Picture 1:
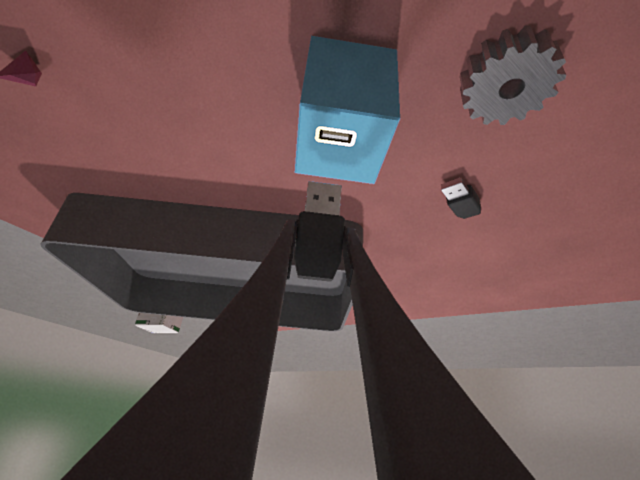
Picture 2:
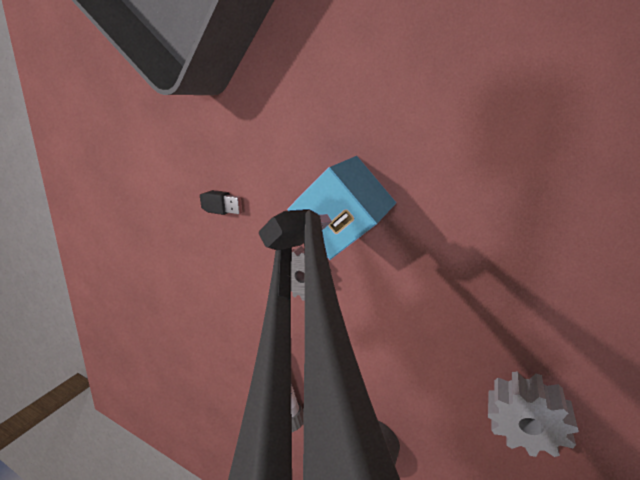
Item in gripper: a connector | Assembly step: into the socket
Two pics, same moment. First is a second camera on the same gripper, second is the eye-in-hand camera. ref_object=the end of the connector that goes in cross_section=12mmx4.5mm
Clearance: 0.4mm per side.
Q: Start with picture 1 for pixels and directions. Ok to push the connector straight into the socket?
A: No. Swing the connector's back end 17 degrees closer to the camera, pivoting on its tip. Shift the connector 2.4 mm right and 4.3 mm closer to the camera. Then push it straight in.
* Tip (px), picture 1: [324, 185]
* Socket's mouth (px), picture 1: [335, 136]
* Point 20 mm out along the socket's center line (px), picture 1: [332, 178]
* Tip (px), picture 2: [321, 225]
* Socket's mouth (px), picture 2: [341, 221]
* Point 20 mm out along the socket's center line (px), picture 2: [324, 234]
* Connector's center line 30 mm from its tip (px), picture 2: [276, 231]
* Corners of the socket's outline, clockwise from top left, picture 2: [329, 225], [346, 210], [352, 218], [336, 232]
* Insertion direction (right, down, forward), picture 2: [0.42, -0.35, 0.84]
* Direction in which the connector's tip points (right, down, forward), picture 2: [0.60, -0.12, 0.79]
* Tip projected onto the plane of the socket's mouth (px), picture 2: [338, 212]
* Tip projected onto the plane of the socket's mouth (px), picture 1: [328, 144]
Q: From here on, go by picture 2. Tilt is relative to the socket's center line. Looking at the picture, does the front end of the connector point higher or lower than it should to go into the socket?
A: lower
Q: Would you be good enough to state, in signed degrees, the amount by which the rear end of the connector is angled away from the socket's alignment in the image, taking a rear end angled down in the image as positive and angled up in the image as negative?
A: -11°
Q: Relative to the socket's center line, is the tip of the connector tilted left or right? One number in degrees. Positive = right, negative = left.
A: 12
